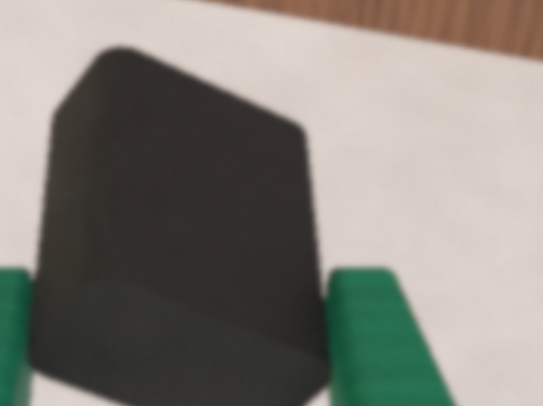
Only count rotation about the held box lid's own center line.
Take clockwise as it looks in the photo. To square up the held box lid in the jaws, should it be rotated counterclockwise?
Yes
